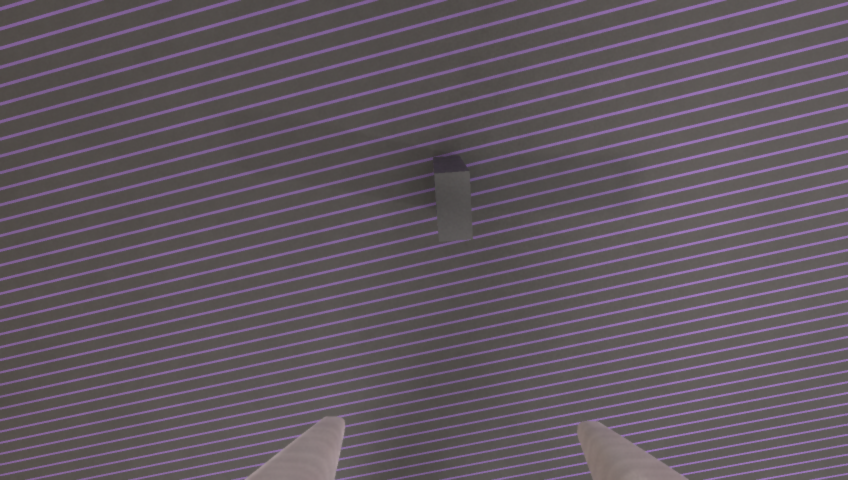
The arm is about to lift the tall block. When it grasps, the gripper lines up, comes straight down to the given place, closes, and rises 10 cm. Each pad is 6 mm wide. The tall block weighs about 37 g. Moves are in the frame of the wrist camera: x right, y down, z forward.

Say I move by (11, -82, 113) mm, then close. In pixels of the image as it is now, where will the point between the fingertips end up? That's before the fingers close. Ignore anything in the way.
(463, 179)

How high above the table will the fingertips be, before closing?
50 mm

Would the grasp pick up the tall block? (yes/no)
yes
